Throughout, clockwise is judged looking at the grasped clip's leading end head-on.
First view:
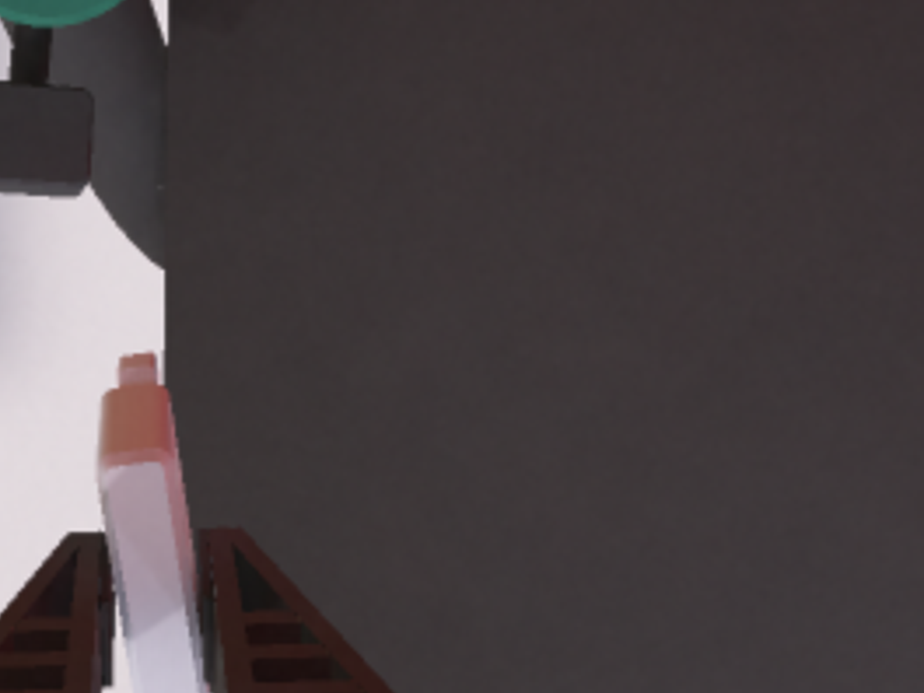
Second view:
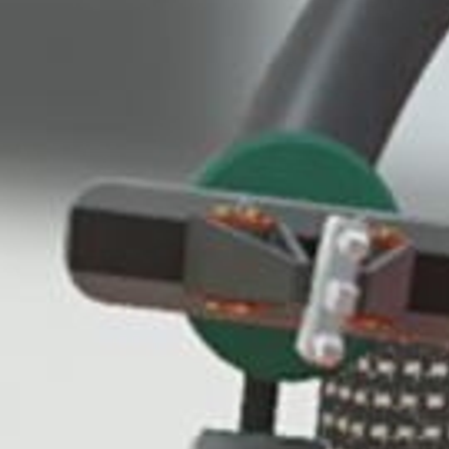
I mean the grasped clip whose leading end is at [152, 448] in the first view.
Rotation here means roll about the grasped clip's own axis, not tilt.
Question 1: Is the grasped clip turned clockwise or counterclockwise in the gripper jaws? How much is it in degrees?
7° clockwise
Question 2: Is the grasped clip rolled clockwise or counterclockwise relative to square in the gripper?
clockwise
